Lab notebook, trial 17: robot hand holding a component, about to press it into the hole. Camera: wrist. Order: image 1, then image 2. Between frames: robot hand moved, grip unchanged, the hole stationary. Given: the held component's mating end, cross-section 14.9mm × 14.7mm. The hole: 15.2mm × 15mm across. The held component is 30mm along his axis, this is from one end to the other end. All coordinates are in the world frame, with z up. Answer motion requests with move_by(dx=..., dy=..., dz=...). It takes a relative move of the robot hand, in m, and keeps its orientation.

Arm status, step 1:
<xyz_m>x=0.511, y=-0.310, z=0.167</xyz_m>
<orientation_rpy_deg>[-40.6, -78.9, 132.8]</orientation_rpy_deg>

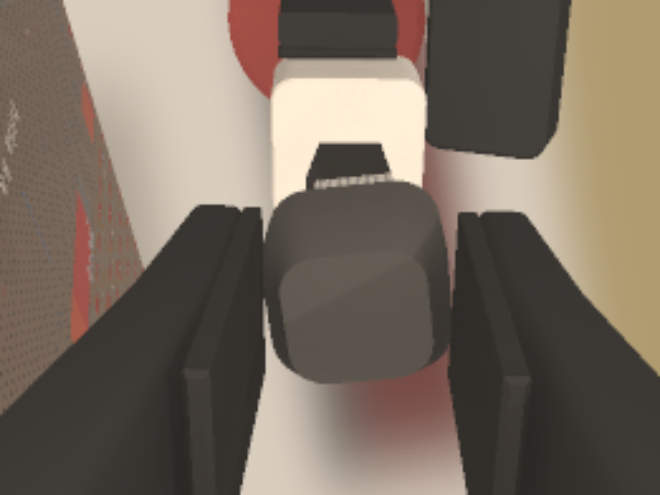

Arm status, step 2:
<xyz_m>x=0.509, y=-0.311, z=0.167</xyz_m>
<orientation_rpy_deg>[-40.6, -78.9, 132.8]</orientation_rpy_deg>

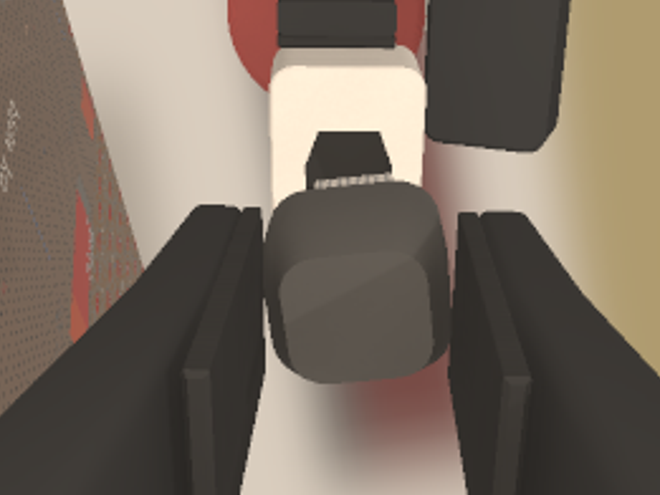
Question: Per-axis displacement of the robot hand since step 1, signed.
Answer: x=-0.002, y=-0.001, z=0.000
